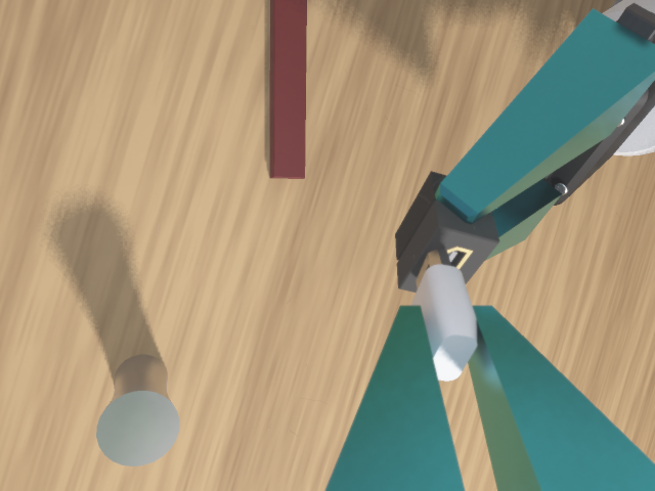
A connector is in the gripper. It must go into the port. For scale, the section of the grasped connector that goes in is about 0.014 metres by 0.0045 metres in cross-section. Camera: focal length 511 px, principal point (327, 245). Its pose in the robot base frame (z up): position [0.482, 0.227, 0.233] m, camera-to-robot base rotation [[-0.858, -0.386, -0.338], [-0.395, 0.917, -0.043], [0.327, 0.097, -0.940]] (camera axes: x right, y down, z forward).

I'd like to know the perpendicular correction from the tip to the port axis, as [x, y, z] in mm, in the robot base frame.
[-4.7, -1.0, 1.0]

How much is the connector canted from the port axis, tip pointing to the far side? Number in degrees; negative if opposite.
9

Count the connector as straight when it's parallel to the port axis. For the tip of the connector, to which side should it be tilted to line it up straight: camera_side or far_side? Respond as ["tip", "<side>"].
["tip", "camera_side"]

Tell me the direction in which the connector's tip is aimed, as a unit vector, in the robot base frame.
[-0.05, -0.58, -0.81]

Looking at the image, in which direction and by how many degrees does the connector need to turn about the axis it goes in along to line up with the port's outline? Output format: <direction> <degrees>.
clockwise 4

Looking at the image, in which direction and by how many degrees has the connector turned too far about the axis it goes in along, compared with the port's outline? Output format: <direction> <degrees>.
counterclockwise 4

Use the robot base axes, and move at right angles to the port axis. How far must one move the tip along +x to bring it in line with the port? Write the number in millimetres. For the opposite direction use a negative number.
-5

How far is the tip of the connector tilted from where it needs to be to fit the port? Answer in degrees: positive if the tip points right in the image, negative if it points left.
-5°

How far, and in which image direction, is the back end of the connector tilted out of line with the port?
5° to the right
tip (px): (429, 268)
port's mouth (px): (446, 267)
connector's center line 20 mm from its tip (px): (442, 321)
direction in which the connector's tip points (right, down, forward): [0.01, -0.59, 0.80]
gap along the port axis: 2 mm
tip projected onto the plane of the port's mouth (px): (429, 263)
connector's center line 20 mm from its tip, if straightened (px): (436, 331)
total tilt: 10°
